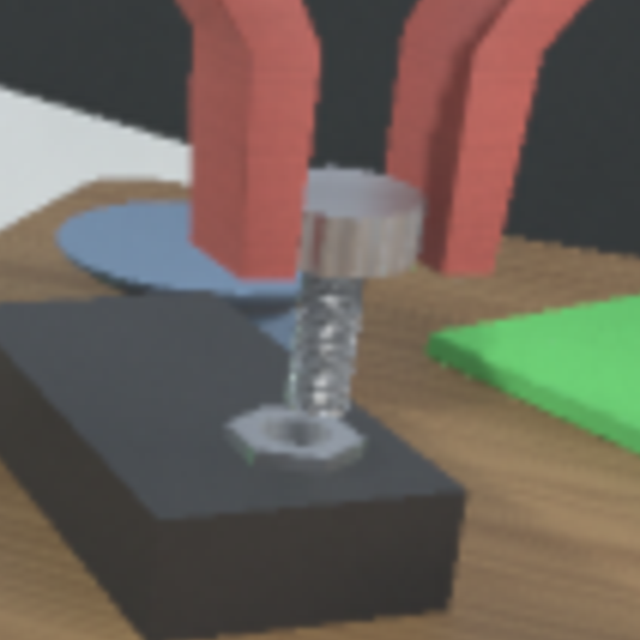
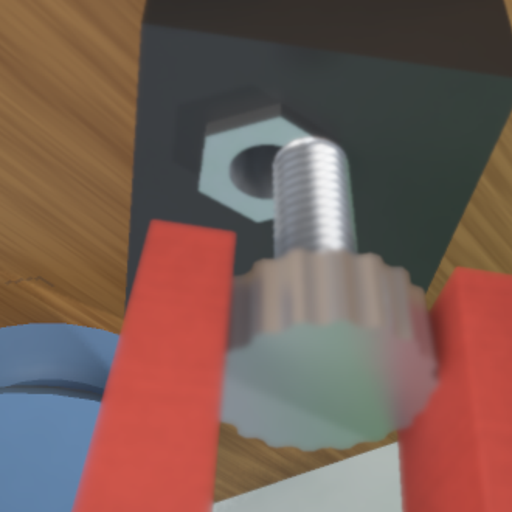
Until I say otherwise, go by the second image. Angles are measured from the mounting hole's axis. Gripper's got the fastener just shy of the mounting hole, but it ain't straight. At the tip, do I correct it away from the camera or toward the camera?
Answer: Toward
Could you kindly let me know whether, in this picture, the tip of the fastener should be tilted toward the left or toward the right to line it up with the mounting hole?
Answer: The tip should be tilted toward the right.
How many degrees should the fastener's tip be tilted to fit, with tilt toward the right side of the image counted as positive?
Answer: 1.7°
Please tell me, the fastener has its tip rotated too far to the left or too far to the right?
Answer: Too far to the left.
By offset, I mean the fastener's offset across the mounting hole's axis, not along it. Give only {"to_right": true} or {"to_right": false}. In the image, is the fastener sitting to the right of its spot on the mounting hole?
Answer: {"to_right": true}
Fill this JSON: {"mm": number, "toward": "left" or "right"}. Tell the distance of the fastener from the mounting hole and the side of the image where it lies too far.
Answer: {"mm": 4.7, "toward": "right"}
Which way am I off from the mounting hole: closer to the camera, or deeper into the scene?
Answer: Closer to the camera.
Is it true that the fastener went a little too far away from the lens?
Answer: No
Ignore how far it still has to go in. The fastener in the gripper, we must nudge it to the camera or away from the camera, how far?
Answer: Away from the camera, 9.7 mm.
